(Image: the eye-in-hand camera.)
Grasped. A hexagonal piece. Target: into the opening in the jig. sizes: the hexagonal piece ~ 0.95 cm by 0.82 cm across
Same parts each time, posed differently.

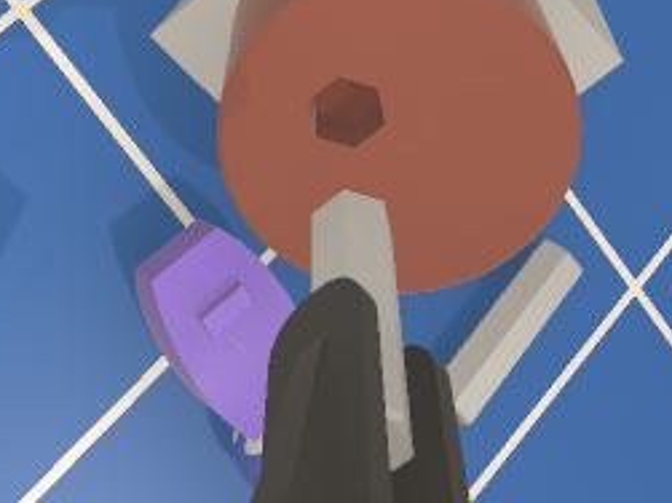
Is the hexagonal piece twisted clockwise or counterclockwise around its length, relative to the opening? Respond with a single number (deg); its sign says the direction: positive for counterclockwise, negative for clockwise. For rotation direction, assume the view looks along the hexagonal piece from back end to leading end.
0

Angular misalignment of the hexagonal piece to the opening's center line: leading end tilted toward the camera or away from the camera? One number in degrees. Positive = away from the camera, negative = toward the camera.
0

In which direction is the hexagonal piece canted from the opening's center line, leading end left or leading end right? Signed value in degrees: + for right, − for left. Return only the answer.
0

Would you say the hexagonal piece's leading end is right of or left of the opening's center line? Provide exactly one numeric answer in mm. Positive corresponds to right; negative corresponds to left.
0.0

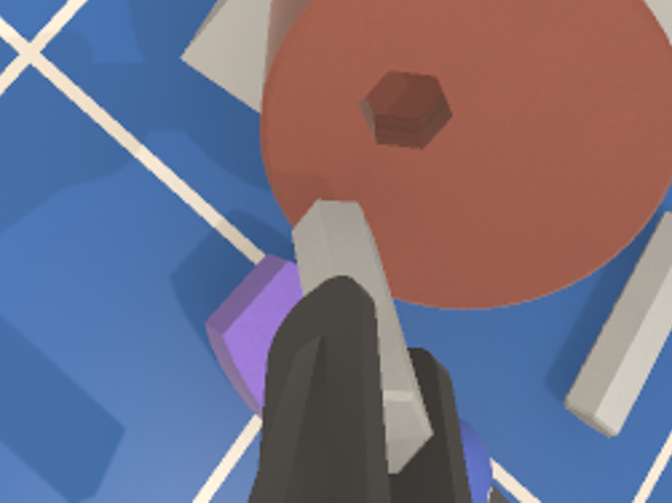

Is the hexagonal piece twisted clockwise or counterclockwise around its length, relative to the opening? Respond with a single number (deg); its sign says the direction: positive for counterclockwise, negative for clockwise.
-1

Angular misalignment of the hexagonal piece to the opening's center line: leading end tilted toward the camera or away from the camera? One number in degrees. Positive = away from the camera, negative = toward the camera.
+3

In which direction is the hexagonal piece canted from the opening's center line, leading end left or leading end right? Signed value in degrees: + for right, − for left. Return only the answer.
-7

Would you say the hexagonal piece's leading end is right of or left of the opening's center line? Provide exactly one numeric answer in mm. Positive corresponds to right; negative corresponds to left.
-9.5

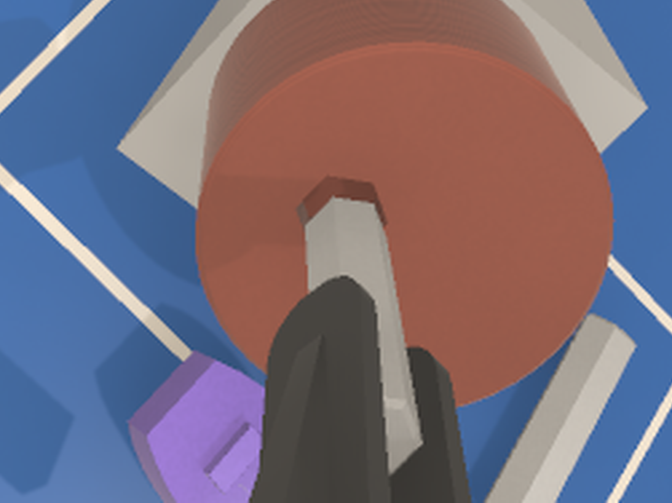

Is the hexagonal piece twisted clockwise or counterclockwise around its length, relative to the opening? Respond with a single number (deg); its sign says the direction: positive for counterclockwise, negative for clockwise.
0

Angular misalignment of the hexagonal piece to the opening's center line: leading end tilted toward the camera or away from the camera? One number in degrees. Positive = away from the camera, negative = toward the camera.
0

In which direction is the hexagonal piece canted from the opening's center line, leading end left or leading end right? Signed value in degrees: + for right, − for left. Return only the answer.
0

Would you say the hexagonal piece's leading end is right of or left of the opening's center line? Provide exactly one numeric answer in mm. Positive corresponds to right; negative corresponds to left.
+0.3

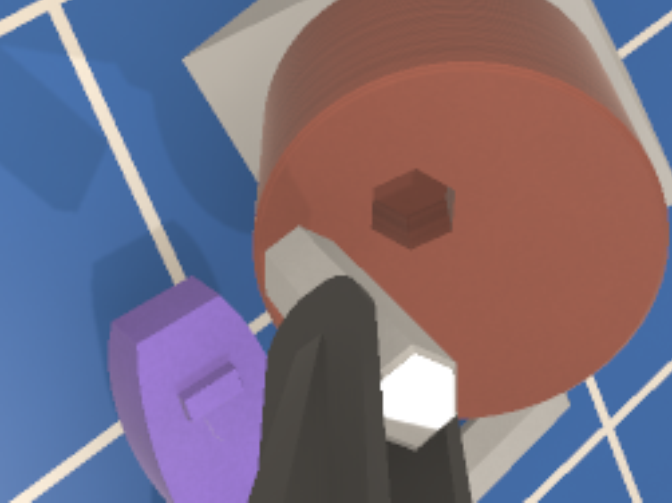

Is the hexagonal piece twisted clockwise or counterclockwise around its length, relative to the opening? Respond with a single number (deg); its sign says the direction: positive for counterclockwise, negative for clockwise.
+1

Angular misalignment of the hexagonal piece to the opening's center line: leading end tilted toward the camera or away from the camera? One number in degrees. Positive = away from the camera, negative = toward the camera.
+14

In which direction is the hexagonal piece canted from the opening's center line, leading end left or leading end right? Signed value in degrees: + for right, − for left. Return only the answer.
-20

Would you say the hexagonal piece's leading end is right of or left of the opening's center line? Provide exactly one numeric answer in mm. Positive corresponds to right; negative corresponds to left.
-13.6

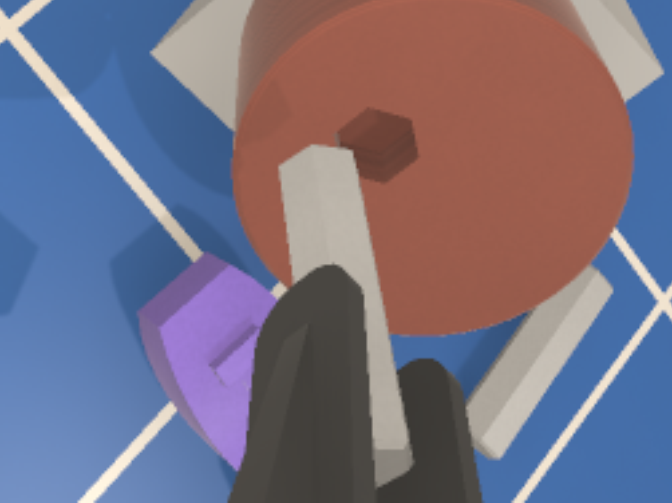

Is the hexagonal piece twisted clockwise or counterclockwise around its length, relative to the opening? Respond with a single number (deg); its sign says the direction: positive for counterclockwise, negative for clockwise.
0

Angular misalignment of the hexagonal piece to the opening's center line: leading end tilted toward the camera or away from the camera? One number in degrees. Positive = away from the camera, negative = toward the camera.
-18

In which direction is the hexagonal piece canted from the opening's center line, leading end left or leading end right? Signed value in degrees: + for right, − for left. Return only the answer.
-4

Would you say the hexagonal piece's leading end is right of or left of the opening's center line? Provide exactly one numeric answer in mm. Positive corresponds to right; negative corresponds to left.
-7.0

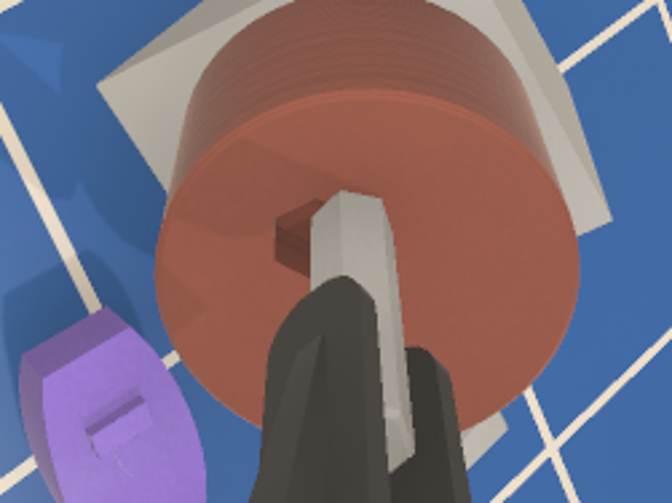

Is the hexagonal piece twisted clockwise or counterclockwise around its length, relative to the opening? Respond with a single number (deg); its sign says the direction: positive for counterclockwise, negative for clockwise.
+19

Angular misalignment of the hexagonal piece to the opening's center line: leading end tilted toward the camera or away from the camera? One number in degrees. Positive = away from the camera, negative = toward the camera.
0

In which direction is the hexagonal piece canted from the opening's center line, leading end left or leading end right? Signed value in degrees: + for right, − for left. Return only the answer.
0

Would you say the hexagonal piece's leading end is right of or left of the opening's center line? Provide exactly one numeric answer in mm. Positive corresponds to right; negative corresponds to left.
+4.2

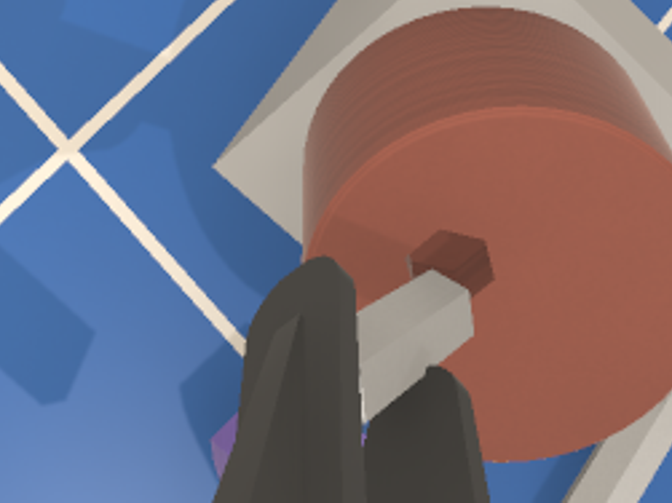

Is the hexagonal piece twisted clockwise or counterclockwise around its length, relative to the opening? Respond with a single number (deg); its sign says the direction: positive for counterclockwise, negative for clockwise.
-3

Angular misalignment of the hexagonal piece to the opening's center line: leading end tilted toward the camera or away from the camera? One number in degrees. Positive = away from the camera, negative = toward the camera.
+28

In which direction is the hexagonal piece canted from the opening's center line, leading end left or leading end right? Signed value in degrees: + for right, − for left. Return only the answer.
+20

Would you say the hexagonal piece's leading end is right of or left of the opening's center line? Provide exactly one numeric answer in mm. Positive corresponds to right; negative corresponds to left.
-2.2

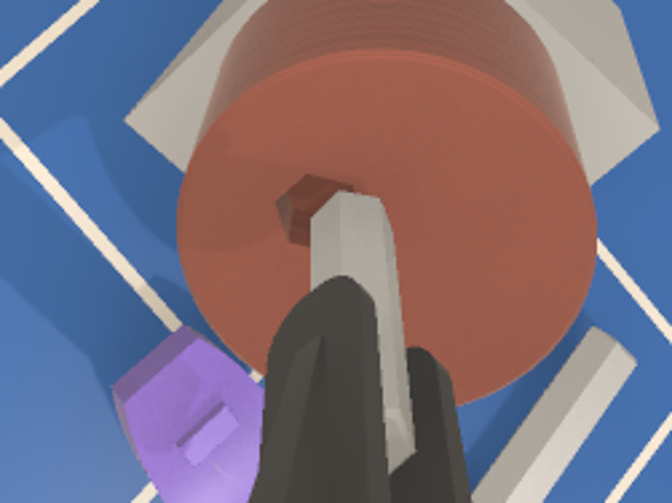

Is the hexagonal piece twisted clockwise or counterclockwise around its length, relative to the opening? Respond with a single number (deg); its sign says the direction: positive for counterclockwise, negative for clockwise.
+2

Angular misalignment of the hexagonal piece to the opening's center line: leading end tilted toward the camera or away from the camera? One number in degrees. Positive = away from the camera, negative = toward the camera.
0

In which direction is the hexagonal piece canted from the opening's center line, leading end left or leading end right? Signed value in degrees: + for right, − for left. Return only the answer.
-4

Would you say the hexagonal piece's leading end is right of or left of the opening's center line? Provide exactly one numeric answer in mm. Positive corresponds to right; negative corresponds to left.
+3.8
